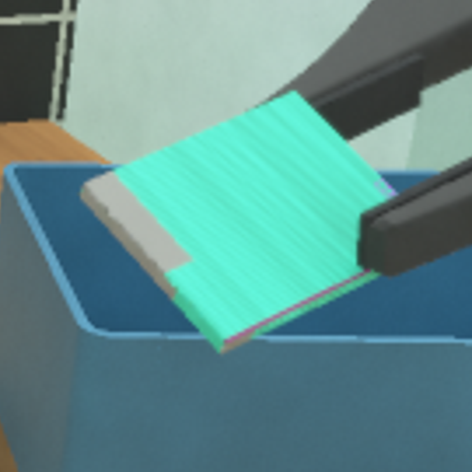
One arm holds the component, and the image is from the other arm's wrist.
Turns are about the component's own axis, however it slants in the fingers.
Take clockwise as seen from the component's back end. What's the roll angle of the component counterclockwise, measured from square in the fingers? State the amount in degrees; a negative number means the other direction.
23

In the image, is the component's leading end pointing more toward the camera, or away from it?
toward

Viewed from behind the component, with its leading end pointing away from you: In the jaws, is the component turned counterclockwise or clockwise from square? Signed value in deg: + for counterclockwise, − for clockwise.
23

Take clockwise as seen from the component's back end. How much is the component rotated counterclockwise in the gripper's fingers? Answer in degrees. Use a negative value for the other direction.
23

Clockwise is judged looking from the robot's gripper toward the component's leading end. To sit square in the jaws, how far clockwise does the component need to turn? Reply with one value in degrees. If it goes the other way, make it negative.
23
